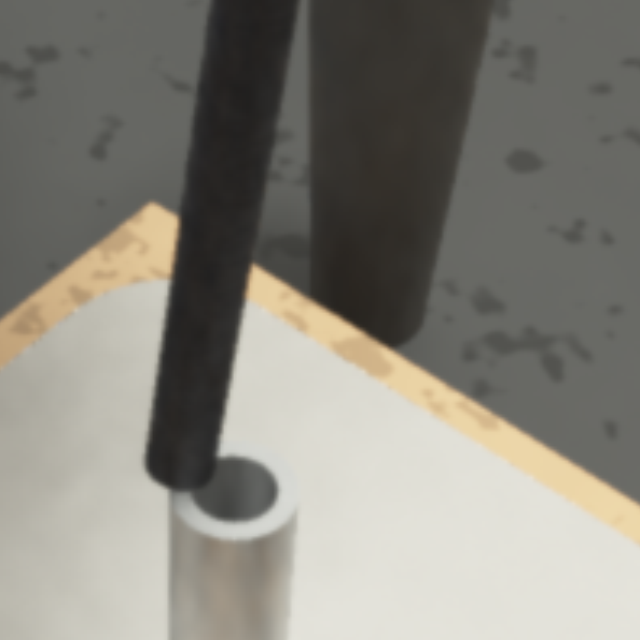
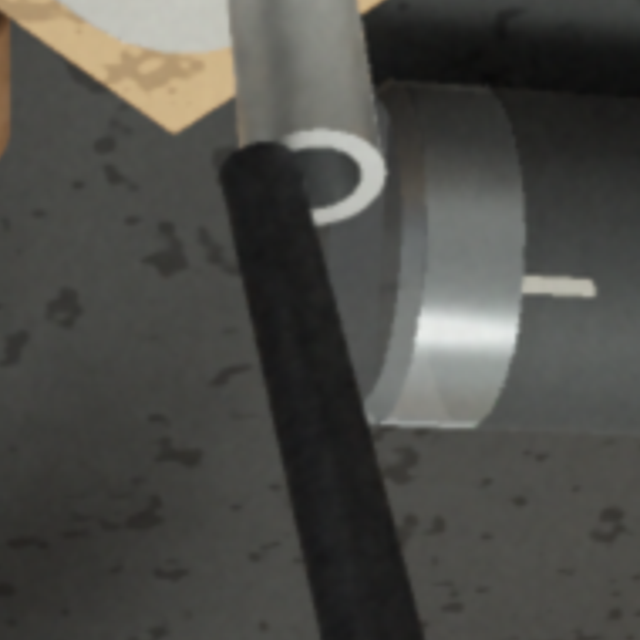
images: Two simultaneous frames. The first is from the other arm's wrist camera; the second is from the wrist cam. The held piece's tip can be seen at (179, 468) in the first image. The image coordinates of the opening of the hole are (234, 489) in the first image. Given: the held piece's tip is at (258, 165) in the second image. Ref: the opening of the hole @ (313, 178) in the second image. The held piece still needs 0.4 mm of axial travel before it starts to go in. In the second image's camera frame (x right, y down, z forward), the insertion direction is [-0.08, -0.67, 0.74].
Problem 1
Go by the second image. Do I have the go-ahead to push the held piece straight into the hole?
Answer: No. Swing the held piece's tail end 6° to the left, pivoting on its tip. Shift the held piece 3.3 mm to the right and 2.3 mm away from the viewer. Then slide it straight in.
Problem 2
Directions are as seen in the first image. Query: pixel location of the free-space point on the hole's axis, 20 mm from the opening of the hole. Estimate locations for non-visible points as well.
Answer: (243, 267)
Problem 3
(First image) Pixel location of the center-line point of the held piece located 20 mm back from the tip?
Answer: (216, 239)
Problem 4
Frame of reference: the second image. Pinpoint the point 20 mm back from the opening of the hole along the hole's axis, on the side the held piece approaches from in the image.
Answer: (348, 461)
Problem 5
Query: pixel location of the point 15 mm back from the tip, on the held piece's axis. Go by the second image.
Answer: (306, 366)
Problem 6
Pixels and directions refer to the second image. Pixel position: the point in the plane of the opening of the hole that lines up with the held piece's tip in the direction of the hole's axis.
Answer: (257, 160)
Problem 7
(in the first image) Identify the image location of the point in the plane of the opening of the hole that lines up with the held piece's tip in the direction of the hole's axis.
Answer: (179, 472)
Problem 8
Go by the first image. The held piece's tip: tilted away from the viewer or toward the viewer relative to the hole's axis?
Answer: toward
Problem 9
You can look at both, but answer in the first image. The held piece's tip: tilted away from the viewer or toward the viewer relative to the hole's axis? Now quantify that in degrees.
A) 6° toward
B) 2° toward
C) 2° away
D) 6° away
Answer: B
